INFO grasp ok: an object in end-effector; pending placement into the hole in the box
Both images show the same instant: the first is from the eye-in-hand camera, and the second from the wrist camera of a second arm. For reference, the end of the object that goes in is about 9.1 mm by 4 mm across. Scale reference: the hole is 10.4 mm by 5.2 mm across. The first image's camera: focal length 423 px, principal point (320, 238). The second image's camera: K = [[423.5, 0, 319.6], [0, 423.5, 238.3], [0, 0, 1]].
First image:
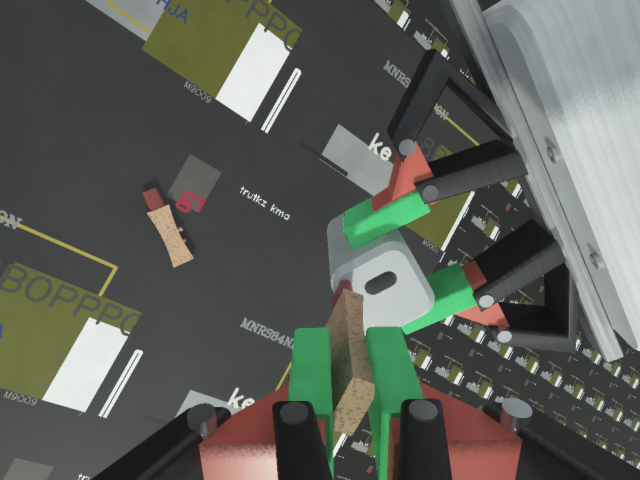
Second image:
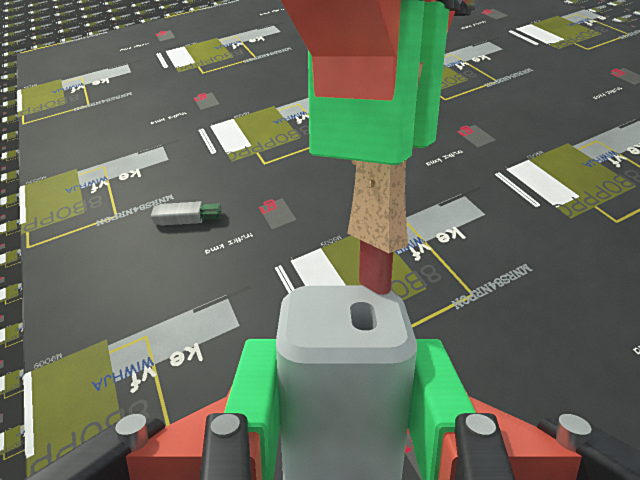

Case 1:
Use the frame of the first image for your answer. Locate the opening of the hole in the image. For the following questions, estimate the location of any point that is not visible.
(380, 283)

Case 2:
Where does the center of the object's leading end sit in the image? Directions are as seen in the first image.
(341, 291)

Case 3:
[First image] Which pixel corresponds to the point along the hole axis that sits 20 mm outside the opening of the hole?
(391, 316)

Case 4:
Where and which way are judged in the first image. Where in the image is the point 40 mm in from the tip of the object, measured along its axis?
(349, 378)

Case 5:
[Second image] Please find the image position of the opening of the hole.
(363, 315)

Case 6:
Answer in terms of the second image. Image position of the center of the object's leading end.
(374, 286)

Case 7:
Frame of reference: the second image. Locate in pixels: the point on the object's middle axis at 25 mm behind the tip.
(379, 183)

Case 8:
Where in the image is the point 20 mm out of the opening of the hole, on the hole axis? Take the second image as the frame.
(367, 228)

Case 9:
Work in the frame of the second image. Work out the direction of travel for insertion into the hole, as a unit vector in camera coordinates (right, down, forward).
[0.00, 0.91, 0.42]

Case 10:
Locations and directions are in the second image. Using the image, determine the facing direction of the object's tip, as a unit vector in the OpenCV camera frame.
[0.01, 0.92, 0.40]

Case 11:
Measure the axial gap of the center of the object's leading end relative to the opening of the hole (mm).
0 mm

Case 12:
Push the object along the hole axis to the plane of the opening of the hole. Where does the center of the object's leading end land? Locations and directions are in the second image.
(374, 287)

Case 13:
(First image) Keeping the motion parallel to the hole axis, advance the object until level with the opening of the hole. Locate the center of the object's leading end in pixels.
(341, 291)

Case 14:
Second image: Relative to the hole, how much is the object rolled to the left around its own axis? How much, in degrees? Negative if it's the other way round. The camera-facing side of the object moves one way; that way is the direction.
-36

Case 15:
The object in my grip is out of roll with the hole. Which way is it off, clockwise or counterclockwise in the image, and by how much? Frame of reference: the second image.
Counterclockwise, by 36°.

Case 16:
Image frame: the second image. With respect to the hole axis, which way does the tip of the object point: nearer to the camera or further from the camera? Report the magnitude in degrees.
nearer, 1°

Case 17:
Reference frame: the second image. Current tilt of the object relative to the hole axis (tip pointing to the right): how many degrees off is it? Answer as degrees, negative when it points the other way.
1

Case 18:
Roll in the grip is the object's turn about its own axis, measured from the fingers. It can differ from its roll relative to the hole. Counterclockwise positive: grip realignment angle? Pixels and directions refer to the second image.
+24°

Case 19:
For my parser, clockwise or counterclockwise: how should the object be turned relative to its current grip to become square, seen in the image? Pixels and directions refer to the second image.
counterclockwise

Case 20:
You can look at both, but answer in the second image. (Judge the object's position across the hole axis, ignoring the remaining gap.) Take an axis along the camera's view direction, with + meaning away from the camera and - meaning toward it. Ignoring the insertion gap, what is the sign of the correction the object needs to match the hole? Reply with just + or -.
-

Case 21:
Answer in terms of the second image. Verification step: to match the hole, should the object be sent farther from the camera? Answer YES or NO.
NO
